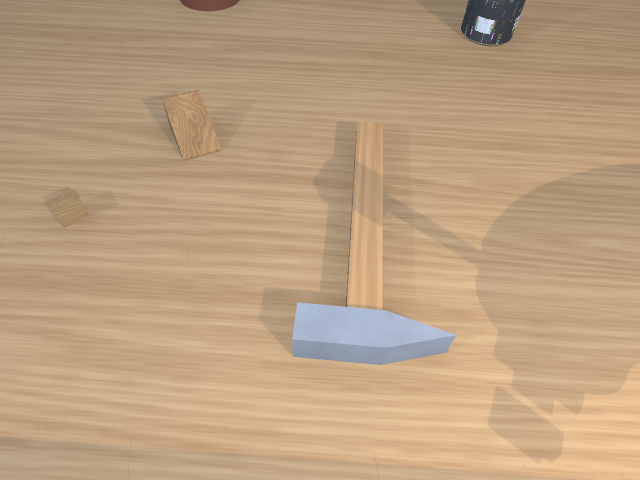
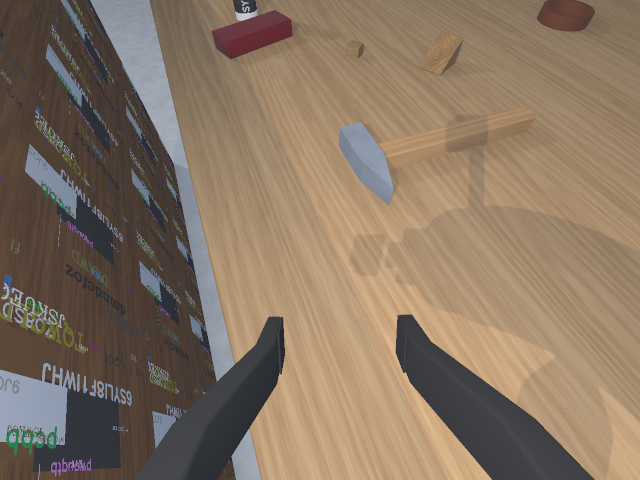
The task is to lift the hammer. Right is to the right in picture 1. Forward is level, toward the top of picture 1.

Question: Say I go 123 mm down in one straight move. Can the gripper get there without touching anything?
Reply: No
